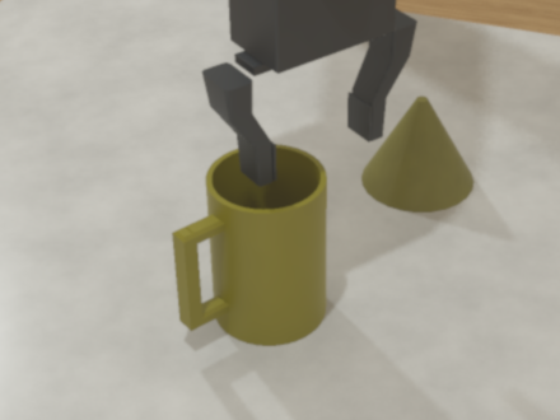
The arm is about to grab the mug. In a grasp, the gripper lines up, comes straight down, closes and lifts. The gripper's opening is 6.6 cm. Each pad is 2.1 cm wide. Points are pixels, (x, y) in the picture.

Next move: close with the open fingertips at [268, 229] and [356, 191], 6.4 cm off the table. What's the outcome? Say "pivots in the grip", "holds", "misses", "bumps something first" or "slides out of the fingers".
holds
